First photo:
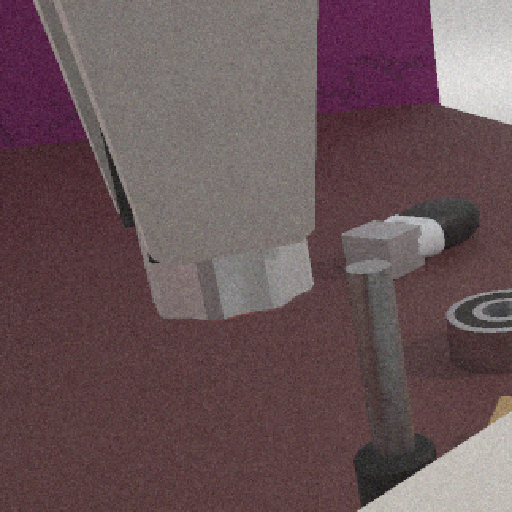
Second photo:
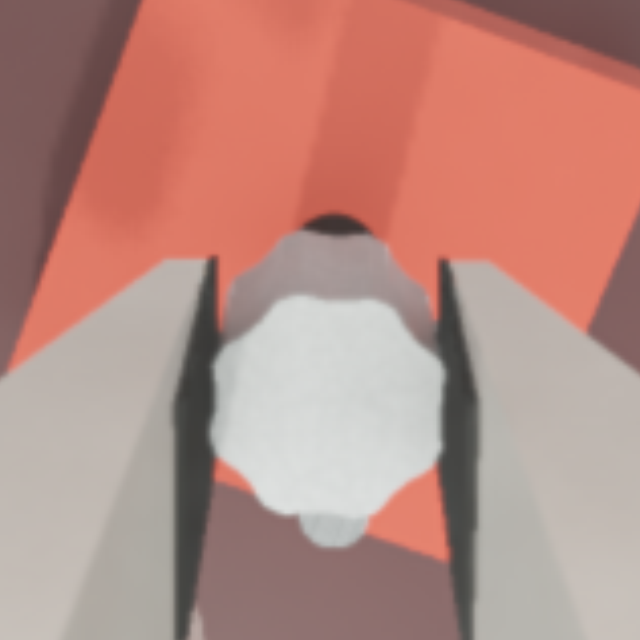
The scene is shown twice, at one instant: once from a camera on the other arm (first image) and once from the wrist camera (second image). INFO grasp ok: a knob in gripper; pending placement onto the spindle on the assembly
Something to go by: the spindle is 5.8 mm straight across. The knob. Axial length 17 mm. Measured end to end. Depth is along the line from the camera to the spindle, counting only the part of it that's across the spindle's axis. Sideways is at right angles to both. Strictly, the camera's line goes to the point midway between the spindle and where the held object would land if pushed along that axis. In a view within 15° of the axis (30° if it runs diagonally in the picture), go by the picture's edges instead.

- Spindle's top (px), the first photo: [368, 266]
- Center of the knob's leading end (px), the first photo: [236, 295]
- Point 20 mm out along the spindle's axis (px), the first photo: [346, 116]
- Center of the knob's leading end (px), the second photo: [326, 329]
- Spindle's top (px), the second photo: [334, 515]
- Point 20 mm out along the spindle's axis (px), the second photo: [334, 636]
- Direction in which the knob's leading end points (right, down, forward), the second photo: [-0.01, -0.20, 0.98]
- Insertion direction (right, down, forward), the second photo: [0.00, -0.20, 0.98]
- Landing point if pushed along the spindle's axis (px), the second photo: [326, 329]
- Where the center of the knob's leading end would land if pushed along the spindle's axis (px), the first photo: [236, 297]

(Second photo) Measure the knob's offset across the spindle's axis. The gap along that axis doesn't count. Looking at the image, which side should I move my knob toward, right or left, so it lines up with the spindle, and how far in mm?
Right, 1 mm

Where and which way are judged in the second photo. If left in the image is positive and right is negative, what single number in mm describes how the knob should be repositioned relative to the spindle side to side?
-1 mm

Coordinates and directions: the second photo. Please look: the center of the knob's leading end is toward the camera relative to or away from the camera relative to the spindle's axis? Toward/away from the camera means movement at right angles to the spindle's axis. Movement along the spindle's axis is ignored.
Toward

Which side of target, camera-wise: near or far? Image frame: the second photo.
Near.

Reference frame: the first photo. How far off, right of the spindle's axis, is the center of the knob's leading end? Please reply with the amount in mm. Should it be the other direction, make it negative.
-16

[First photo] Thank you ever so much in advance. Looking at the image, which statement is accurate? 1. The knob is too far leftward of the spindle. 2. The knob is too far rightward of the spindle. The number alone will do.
1
